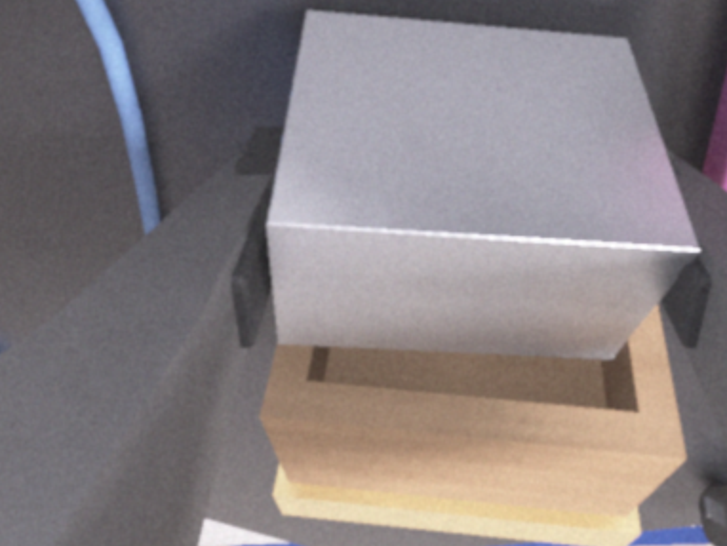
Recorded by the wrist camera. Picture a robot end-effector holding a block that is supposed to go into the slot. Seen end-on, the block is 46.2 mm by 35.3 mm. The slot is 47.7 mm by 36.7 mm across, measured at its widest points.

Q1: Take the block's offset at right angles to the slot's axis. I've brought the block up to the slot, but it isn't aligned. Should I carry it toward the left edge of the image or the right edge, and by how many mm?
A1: The right edge, 5.5 mm
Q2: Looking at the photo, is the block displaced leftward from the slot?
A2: Yes
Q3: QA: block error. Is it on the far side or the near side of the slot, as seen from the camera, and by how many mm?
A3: Far side, 1.6 mm
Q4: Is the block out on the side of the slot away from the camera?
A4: Yes
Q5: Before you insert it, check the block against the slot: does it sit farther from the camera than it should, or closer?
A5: Farther
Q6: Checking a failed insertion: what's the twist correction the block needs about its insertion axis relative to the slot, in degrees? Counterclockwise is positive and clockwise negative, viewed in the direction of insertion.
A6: -5°
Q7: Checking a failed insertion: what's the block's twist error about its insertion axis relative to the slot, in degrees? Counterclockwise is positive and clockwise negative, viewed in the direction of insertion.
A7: 5°
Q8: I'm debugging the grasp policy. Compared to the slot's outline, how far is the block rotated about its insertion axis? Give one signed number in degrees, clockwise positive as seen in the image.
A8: -5°
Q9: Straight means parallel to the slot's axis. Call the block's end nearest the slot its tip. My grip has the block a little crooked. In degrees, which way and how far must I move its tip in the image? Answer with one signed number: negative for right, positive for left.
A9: -5°
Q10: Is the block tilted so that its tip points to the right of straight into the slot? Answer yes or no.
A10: no
